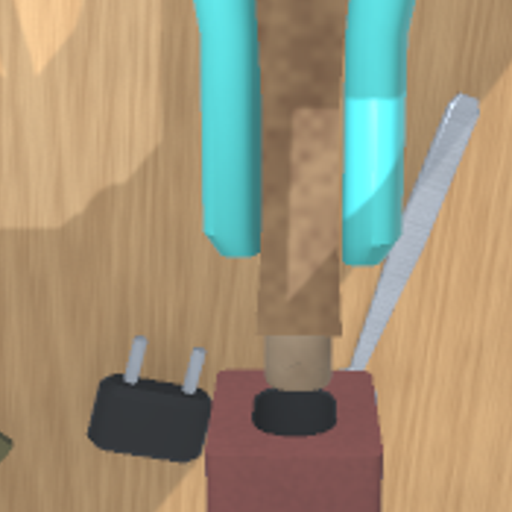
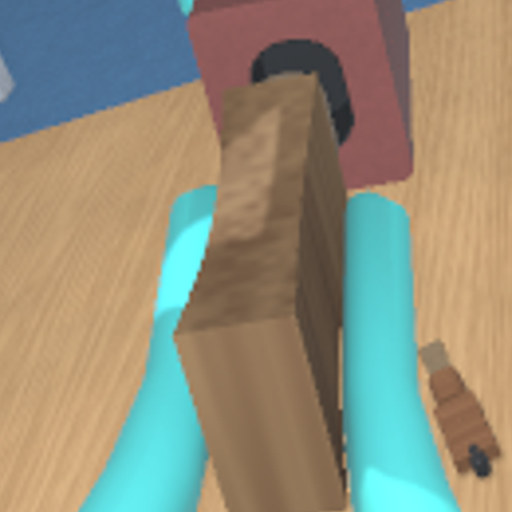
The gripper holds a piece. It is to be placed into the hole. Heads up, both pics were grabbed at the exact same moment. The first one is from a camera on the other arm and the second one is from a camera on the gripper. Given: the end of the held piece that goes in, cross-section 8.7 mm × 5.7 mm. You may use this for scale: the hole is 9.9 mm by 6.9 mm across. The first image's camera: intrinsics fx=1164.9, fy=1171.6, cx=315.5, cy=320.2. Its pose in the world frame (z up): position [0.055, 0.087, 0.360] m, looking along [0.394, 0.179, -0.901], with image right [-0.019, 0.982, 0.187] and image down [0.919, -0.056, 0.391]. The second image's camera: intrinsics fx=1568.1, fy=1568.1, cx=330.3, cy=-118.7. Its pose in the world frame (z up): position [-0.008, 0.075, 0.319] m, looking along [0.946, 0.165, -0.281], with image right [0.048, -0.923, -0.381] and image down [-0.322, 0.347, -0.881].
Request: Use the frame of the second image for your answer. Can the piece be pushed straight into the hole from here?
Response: Yes. It's lined up and straight, so slide it straight in.
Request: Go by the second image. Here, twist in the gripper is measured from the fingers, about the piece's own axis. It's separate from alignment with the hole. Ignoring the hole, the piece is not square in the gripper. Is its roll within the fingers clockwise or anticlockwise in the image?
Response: Anticlockwise
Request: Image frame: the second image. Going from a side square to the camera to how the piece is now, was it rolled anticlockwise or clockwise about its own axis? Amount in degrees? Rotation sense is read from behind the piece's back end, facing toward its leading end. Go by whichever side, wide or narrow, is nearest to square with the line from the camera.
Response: anticlockwise, 18°
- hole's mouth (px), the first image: [294, 409]
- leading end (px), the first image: [298, 371]
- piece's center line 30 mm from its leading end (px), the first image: [301, 9]
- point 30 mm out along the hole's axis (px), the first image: [296, 58]
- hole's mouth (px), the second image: [302, 98]
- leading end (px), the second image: [295, 121]
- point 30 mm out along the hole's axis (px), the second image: [277, 344]
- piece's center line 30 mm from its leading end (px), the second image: [266, 384]
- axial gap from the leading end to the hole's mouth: 4 mm
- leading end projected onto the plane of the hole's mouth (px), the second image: [297, 97]
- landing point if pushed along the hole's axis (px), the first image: [297, 410]
